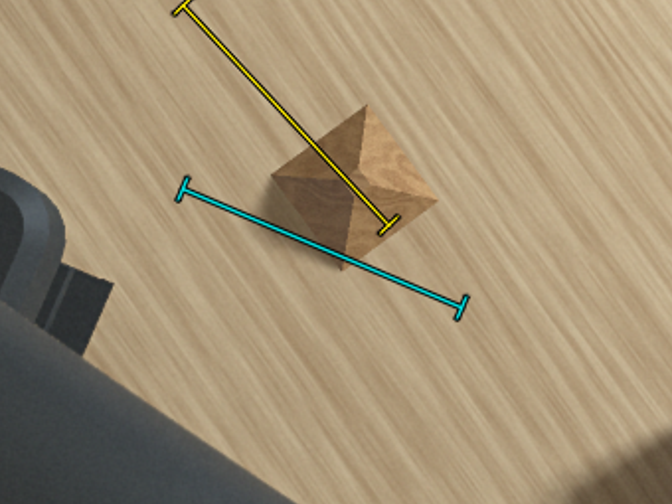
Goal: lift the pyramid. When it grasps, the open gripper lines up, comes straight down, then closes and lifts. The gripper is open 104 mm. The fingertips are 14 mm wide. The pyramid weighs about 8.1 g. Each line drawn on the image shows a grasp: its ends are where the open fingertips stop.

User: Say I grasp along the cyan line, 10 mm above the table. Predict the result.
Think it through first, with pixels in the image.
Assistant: Open fingertips: (182, 189) and (461, 307)
Way in: clear.
Between the pads: nothing. They close 2 mm short of it.
Answer: The fingers miss it, and close on air.
